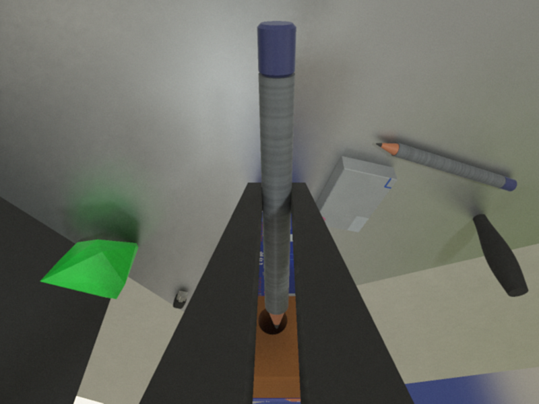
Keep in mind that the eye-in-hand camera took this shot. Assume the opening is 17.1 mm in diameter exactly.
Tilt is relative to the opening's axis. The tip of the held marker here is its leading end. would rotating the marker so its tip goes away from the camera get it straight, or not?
yes
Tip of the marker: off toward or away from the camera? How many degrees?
Toward, 13°
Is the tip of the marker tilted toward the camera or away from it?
toward
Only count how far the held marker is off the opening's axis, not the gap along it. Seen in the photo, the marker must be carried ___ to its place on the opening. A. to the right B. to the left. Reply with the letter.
B
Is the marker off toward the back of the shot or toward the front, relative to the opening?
Toward the front
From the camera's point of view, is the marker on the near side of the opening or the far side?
The near side.
